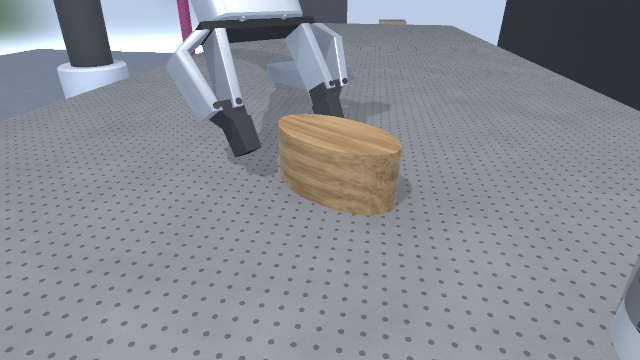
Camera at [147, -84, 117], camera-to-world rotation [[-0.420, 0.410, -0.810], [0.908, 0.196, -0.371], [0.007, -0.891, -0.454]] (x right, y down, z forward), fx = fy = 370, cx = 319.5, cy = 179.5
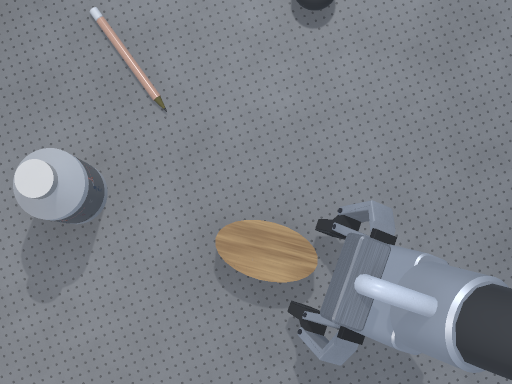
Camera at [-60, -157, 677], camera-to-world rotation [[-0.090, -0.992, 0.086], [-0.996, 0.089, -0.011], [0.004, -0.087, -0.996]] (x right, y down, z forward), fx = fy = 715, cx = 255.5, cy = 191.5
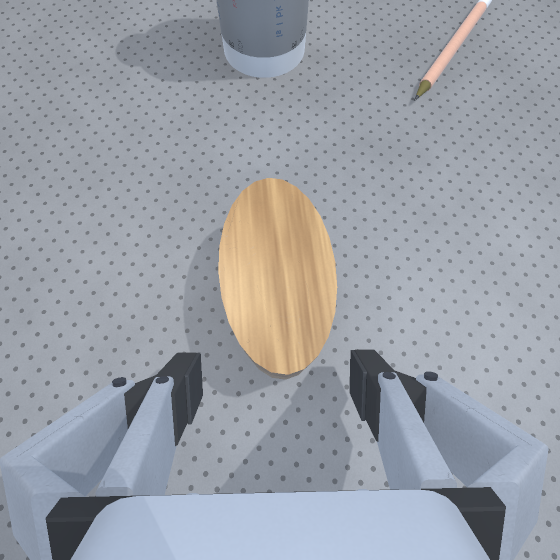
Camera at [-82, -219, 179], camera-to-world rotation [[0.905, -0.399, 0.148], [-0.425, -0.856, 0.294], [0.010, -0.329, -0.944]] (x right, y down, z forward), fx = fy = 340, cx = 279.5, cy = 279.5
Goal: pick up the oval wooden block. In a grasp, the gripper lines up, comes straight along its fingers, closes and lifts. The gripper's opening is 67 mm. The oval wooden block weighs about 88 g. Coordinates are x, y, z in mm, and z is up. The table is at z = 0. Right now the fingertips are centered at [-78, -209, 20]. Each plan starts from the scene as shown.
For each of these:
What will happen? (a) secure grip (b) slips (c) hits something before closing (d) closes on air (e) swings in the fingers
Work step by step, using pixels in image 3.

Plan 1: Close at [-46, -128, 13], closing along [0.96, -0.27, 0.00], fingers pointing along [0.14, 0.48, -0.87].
Open fingertips: [205, 220] and [324, 203]
Their height above the table: 13 mm
Way in: clear.
The fingers overlap it by 35 mm from their tips.
Width at the pads: 45 mm
Once gripped, the pads press on it about 15° from head-on.
Weight: about 88 g
Center of mass: [277, 280]
The pads can hold that.
Answer: a

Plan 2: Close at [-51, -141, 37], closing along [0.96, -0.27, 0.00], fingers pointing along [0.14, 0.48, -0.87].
Open fingertips: [197, 221] and [336, 201]
Their height above the table: 37 mm
Way in: clear.
The fingers overlap it by 8 mm from their tips.
Width at the pads: 47 mm
Once gripped, the pads press on it about 15° from head-on.
Weight: about 88 g
Center of mass: [277, 280]
The pads can hold that.
Answer: a

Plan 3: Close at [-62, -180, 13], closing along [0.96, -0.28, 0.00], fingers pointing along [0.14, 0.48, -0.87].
Open fingertips: [214, 316] and [345, 297]
Their height above the table: 13 mm
Way in: clear.
The fingers overlap it by 35 mm from their tips.
Width at the pads: 51 mm
Once gripped, the pads press on it about 5° from head-on.
Weight: about 88 g
Center of mass: [277, 280]
The pads can hold that.
Answer: a

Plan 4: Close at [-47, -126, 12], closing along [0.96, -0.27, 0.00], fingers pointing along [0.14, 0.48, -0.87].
Open fingertips: [203, 220] and [322, 204]
Their height above the table: 12 mm
Way in: clear.
The fingers overlap it by 37 mm from their tips.
Width at the pads: 45 mm
Once gripped, the pads press on it about 15° from head-on.
Weight: about 88 g
Center of mass: [277, 280]
The pads can hold that.
Answer: a

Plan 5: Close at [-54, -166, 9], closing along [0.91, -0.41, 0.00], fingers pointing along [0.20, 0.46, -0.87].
Open fingertips: [218, 279] and [344, 277]
Their height above the table: 9 mm
Way in: clear.
The fingers overlap it by 40 mm from their tips.
Width at the pads: 51 mm
Once gripped, the pads press on it head-on.
Weight: about 88 g
Center of mass: [277, 280]
The pads can hold that.
Answer: a

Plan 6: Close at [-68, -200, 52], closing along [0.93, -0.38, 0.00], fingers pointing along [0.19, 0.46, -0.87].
Open fingertips: [200, 336] and [377, 327]
Their height above the table: 52 mm
Way in: clear.
Between the pads: nothing. They close 10 mm short of it.
Answer: d

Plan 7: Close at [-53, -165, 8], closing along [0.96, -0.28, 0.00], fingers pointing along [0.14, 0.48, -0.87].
Open fingertips: [220, 286] and [344, 269]
Their height above the table: 8 mm
Way in: clear.
The fingers overlap it by 41 mm from their tips.
Width at the pads: 51 mm
Once gripped, the pads press on it head-on.
Weight: about 88 g
Center of mass: [277, 280]
The pads can hold that.
Answer: a
